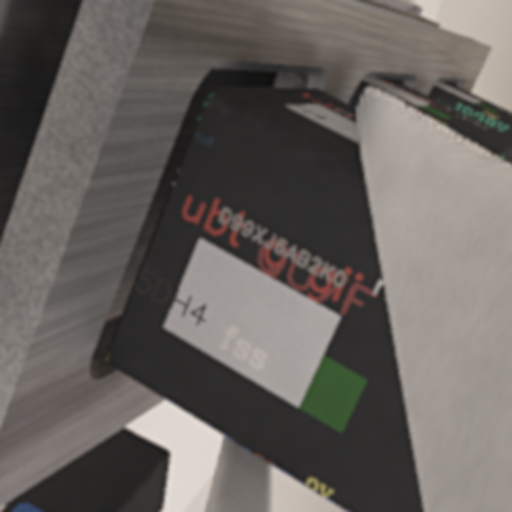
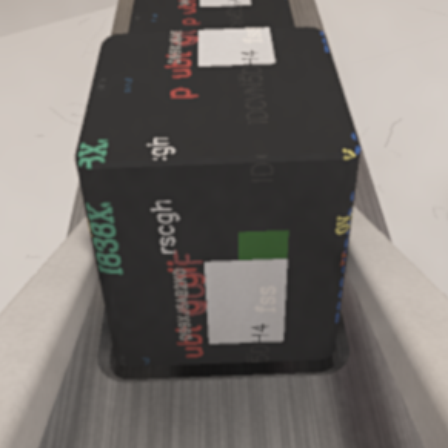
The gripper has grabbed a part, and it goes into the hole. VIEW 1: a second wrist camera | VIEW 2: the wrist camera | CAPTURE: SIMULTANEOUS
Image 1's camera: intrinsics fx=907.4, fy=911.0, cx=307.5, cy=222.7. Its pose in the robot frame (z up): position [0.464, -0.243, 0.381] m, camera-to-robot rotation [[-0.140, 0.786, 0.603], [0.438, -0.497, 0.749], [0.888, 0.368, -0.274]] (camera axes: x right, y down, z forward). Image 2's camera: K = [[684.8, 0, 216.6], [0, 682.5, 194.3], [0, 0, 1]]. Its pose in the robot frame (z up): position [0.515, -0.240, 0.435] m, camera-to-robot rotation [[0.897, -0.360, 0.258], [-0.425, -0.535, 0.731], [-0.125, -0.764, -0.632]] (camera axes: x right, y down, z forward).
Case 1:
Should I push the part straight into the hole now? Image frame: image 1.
Yes. It's lined up and straight, so guide it straight in.
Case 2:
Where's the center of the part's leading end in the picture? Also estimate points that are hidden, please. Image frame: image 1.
(220, 213)
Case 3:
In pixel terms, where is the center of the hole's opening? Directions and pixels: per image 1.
(220, 211)
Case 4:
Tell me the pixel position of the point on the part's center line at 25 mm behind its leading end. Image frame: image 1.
(367, 293)
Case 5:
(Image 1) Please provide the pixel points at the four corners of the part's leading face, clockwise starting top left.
(208, 89), (317, 90), (228, 300), (102, 363)
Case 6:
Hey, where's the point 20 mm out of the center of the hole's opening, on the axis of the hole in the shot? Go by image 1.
(336, 274)
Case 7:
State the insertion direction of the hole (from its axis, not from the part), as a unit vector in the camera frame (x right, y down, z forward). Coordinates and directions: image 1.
[-0.86, -0.45, 0.25]
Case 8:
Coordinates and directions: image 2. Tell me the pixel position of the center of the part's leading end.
(222, 282)
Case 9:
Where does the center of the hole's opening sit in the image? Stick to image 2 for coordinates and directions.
(220, 283)
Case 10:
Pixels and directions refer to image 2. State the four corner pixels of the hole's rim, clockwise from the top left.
(125, 218), (311, 211), (342, 365), (105, 374)
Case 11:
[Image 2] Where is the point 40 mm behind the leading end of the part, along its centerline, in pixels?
(216, 119)
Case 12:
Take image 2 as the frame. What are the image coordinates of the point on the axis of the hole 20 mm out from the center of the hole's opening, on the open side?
(217, 209)
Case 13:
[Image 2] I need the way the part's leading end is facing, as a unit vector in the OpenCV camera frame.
[0.03, 0.77, 0.64]
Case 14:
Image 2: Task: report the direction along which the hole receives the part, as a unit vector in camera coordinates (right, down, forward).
[0.03, 0.77, 0.64]
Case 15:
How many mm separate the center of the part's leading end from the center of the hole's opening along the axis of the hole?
0.2 mm
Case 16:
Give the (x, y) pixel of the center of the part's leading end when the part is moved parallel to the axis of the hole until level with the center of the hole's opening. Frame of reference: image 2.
(222, 283)
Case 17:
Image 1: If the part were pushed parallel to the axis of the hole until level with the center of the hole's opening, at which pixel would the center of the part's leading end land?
(219, 213)
